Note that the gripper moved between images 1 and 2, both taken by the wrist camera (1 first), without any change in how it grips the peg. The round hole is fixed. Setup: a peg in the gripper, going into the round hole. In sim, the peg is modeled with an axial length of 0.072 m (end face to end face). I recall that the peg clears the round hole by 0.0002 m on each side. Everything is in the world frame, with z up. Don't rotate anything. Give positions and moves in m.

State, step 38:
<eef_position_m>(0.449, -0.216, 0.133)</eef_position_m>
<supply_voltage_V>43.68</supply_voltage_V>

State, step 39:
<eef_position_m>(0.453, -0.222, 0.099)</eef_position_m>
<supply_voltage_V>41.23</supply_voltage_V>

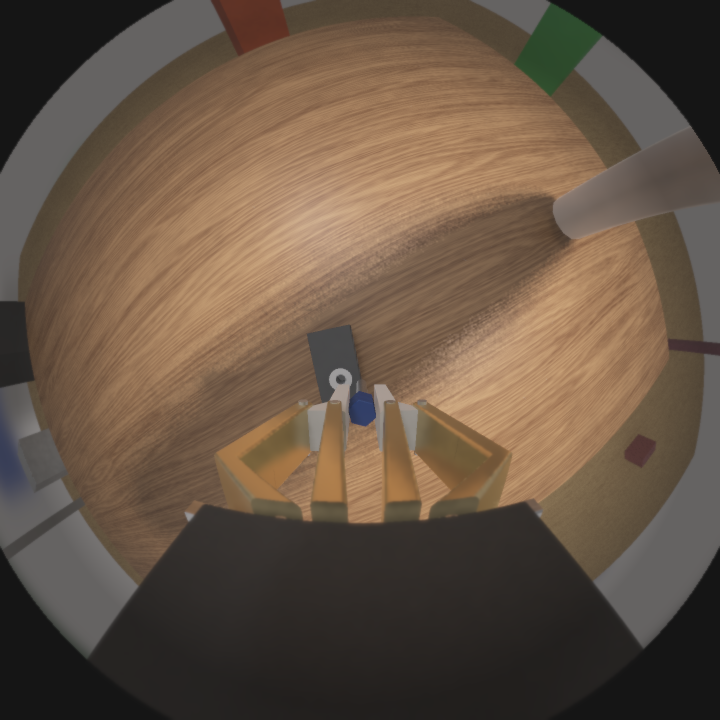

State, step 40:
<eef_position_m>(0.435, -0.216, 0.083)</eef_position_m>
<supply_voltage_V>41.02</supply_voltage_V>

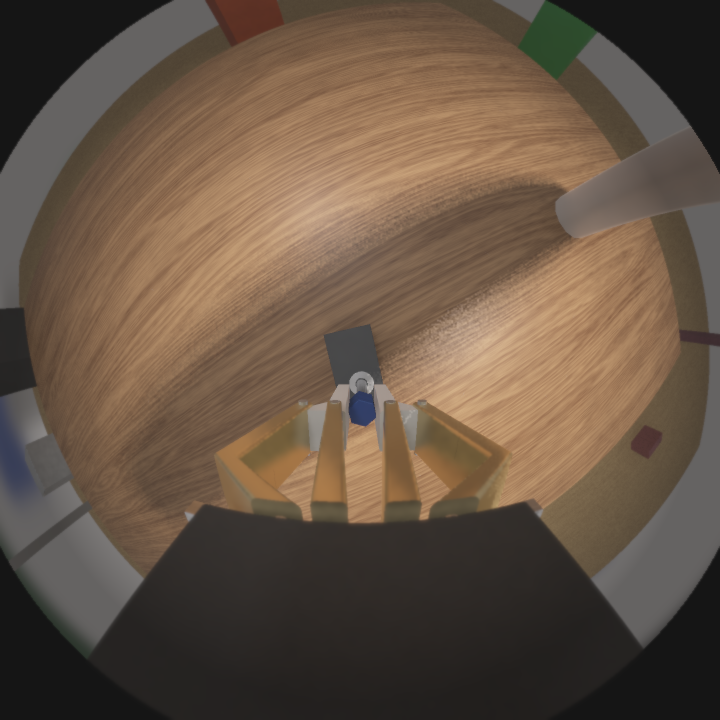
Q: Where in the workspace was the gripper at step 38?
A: (0.449, -0.216, 0.133)

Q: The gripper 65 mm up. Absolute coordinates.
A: (0.435, -0.216, 0.148)
